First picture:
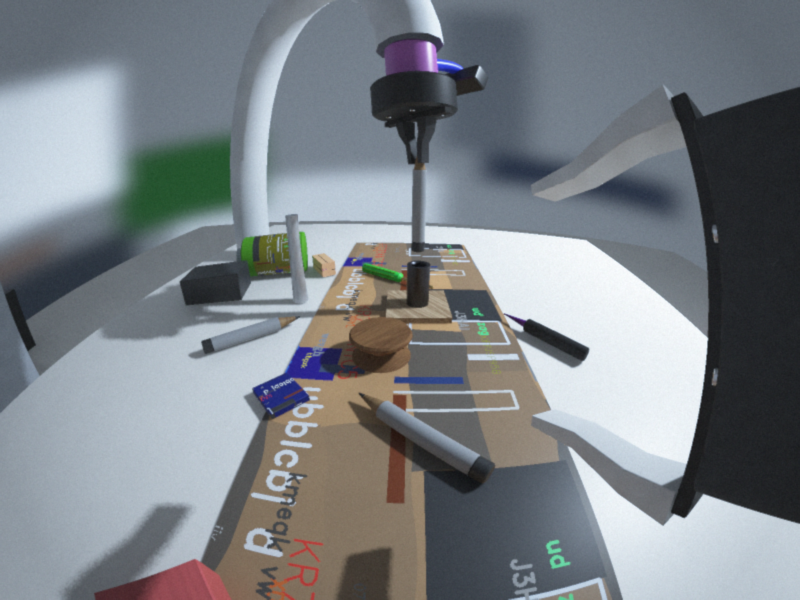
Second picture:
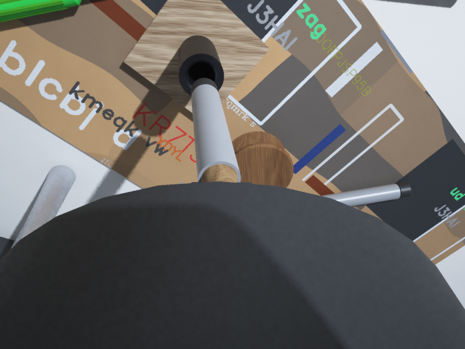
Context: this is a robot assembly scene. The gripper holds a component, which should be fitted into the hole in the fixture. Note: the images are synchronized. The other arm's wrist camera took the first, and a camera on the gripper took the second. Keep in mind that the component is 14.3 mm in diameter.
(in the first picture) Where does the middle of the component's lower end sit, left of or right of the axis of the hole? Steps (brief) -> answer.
Leading end at [417, 250], hole at [418, 264]
Gap along the axis ≈ 16.1 mm
Pushed straight in, it lands at [417, 264]
Its miss has a component of 1.3 px left
Scale that way ≈ 0.92 px/mm
Offset = 1.3 / 0.92 = 1.4 mm
=> left

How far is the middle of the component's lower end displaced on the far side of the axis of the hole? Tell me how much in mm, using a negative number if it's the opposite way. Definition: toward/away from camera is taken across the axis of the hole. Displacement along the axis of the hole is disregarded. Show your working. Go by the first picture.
The first picture: leading end at [417, 250], hole at [418, 264]
The second picture: leading end at [204, 90], hole at [201, 76]
Let g be the gap along the axis, d the offset away from the first picture's camera, and s the offset to the right in the first picture
s ≈ -1.4 mm
In the first picture it looks 14.5 mm out along the axis: 0.94 g + 0.33 d = 14.5
In the second picture it looks 7.2 mm out along the axis: 0.3 g - 0.76 d - 0.58 s = 7.2
Solving: g = 16.1 mm, d = -2.0 mm
=> -2.0
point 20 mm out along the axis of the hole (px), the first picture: [419, 246]
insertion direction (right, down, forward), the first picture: [-0.01, 0.89, 0.45]
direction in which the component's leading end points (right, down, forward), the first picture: [-0.01, 0.89, 0.45]
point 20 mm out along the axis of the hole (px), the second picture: [203, 88]
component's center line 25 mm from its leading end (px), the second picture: [207, 108]
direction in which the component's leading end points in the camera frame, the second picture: [-0.13, -0.54, 0.83]
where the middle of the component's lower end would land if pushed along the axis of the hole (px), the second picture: [202, 80]
